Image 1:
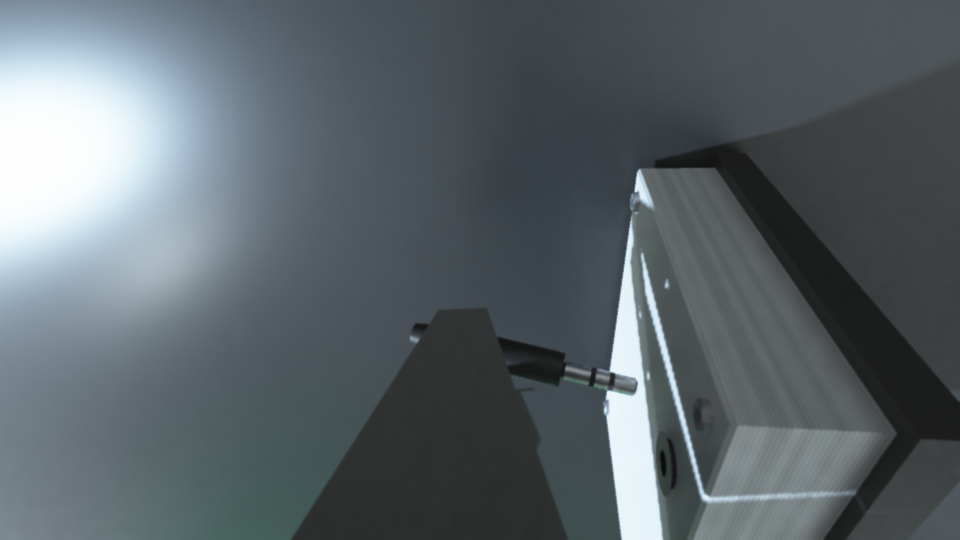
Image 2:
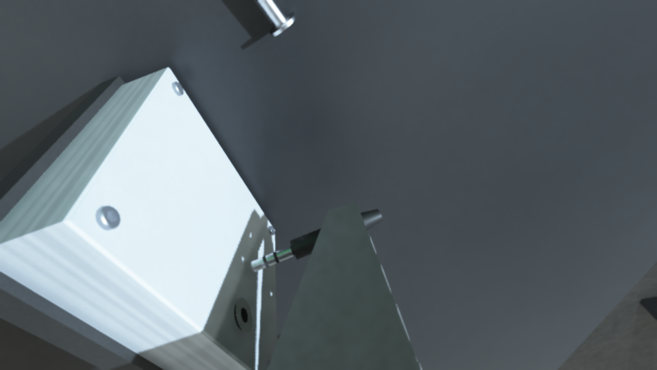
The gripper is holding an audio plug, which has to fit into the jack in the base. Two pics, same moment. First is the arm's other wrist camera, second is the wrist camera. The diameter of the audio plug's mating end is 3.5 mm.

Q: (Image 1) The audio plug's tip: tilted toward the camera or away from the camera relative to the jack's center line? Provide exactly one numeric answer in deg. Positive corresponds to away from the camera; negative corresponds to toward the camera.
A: -2
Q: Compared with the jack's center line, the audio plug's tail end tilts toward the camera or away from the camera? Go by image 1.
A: Away
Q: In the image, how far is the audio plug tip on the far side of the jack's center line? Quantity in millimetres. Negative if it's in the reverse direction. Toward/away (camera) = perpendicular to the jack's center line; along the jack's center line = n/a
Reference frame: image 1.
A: 10
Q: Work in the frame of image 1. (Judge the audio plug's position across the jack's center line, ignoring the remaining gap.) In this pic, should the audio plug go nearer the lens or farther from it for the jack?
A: Nearer
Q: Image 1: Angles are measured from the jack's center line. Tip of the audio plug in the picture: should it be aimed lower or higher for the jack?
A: higher
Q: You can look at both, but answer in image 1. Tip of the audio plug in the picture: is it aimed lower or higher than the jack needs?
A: lower
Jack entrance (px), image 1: (663, 463)
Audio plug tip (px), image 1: (636, 387)
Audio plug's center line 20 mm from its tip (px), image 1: (531, 362)
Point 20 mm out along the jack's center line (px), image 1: (537, 455)
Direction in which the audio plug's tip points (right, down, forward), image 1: [0.96, 0.20, -0.20]
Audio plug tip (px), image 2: (251, 267)
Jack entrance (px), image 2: (244, 315)
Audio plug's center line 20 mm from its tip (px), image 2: (310, 243)
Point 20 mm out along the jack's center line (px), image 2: (310, 293)
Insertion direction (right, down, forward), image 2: [-0.94, 0.33, 0.08]
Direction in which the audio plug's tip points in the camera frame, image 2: [-0.93, 0.36, -0.12]
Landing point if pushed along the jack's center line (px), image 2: (246, 268)
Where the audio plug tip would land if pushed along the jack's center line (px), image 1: (646, 388)
